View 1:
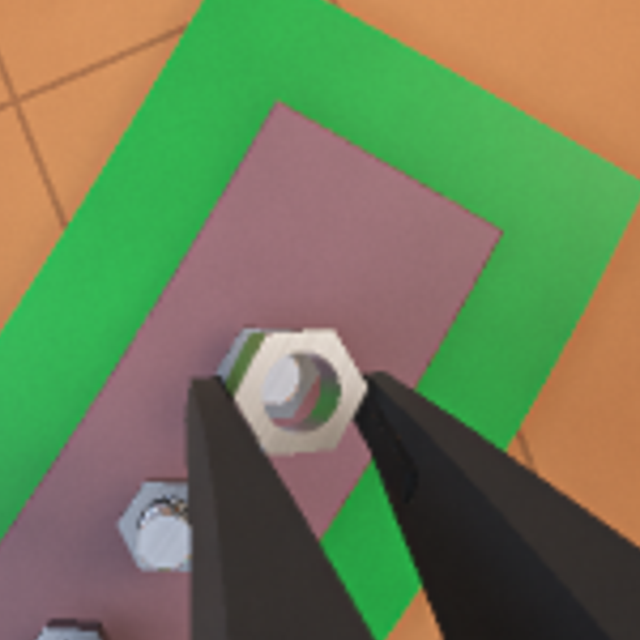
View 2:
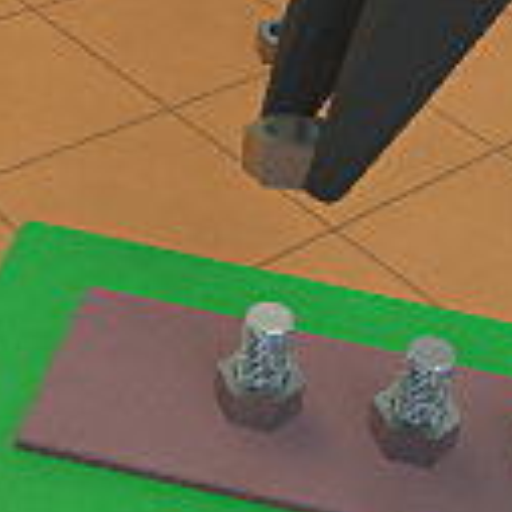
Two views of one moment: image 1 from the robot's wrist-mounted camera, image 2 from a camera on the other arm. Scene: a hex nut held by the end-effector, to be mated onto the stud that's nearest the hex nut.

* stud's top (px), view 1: (271, 376)
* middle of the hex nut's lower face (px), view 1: (283, 387)
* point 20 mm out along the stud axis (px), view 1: (279, 385)
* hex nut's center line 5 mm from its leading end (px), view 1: (296, 391)
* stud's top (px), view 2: (270, 316)
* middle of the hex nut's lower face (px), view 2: (291, 174)
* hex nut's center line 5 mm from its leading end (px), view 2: (293, 142)
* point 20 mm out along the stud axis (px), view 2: (286, 216)
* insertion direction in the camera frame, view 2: [-0.12, 0.78, 0.62]
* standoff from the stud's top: 28 mm
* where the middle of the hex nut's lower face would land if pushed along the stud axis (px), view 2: (269, 316)
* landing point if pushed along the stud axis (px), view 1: (272, 376)
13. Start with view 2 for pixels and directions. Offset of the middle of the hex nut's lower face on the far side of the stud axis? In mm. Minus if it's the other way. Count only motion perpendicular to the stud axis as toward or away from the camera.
0
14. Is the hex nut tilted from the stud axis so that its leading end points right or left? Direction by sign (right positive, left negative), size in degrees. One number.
5
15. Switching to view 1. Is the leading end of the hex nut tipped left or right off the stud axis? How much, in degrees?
left, 14°
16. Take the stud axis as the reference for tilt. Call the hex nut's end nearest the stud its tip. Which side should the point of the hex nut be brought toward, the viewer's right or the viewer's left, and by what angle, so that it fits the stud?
The viewer's right, 14°
